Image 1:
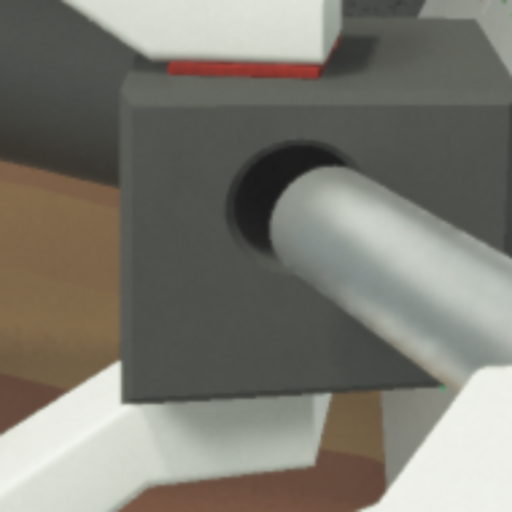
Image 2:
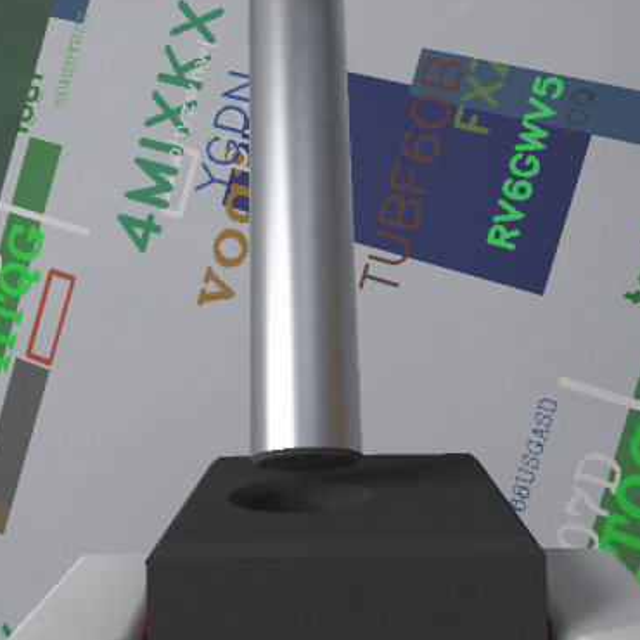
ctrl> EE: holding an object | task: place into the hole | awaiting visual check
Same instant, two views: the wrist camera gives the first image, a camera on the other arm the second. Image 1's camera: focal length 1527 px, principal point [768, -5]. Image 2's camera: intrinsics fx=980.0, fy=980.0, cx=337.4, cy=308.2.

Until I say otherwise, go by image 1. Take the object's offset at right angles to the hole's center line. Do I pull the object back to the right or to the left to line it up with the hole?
left

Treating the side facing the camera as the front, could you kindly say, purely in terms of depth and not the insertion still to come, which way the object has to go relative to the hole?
Toward the front

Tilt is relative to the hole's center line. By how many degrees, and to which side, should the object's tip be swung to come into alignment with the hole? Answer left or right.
21 degrees, right

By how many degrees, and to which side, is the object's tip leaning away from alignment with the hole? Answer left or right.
21 degrees, left
